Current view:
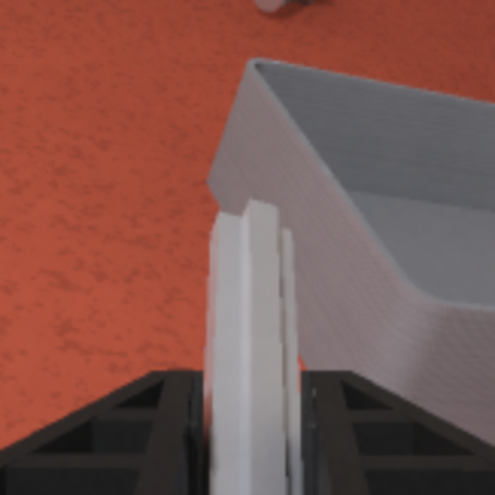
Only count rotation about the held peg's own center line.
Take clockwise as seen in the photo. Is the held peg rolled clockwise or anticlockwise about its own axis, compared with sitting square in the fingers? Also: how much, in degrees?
Clockwise, 18 degrees

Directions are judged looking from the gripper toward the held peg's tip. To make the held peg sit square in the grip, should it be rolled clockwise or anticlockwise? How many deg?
Anticlockwise, 18 degrees

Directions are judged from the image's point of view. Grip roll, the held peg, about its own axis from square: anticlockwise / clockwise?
Clockwise

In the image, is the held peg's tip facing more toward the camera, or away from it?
Away

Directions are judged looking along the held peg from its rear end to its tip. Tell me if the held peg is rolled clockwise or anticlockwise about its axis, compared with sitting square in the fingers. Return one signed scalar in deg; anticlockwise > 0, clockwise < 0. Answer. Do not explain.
-18
